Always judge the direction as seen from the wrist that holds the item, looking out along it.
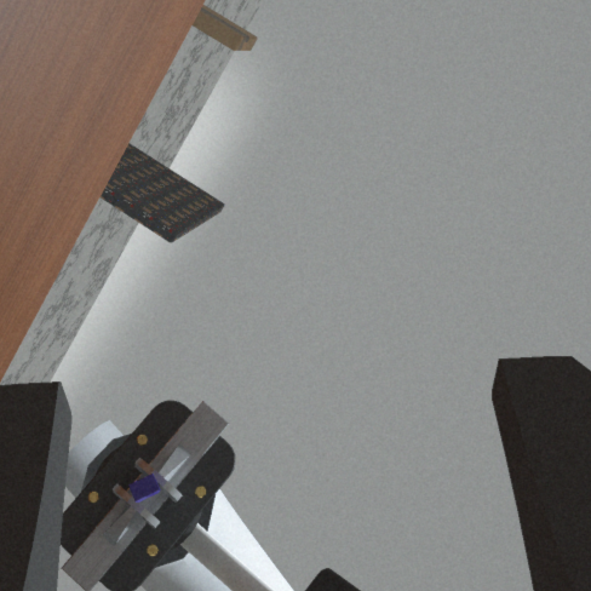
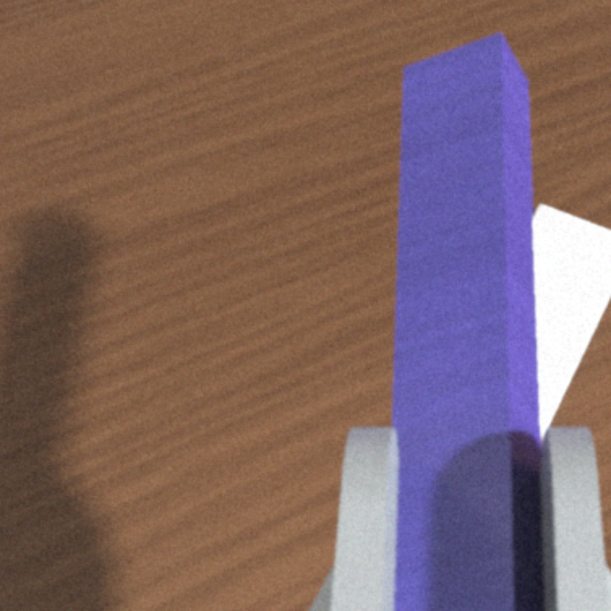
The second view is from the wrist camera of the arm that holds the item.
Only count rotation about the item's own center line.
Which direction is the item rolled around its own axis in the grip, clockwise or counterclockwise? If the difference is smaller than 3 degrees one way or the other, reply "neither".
Counterclockwise
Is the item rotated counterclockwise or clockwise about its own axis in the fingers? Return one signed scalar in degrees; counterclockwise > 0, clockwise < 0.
24.6
